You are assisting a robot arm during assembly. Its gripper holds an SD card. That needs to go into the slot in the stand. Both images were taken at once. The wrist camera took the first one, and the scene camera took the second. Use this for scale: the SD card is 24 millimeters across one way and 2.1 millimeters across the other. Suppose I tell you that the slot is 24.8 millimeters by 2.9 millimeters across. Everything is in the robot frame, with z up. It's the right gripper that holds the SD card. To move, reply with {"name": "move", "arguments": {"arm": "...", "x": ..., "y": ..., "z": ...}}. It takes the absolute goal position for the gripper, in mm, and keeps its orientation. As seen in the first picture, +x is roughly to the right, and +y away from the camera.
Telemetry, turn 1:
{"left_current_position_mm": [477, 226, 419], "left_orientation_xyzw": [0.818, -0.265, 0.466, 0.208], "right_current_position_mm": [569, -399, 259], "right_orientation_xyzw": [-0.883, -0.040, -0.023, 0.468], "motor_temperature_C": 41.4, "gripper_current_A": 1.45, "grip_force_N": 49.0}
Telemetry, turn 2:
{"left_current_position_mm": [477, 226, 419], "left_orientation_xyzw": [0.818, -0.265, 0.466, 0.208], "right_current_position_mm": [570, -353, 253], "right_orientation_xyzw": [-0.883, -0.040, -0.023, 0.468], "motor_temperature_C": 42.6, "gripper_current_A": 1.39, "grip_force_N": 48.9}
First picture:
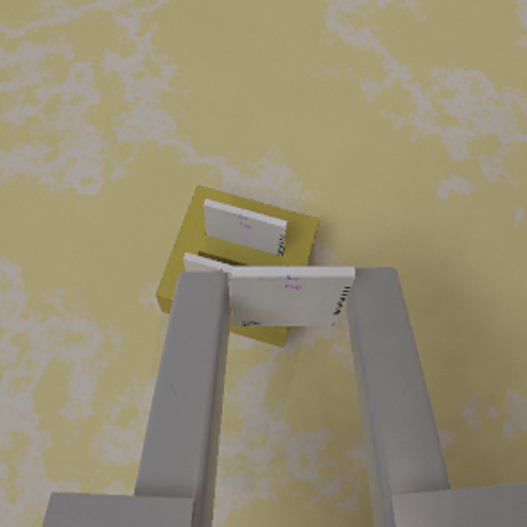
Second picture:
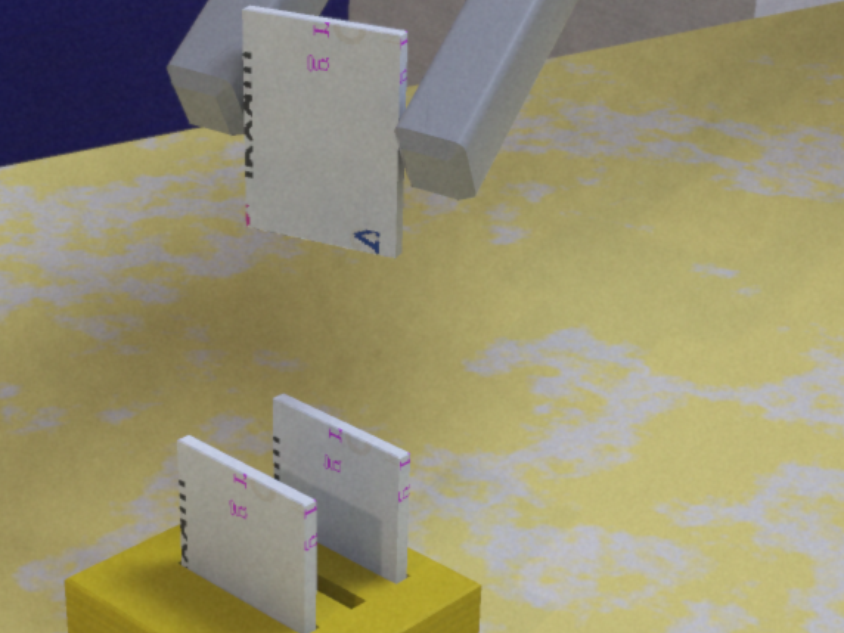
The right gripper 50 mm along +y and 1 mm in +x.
{"name": "move", "arguments": {"arm": "right", "x": 571, "y": -303, "z": 253}}
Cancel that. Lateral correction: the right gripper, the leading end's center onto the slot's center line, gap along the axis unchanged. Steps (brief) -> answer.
Now at [570, -353, 253]
Move by [-13, 28, 0]
x: 570 - 13 = 557
y: -353 + 28 = -325
z: 253 + 0 = 253
So: {"name": "move", "arguments": {"arm": "right", "x": 557, "y": -325, "z": 253}}
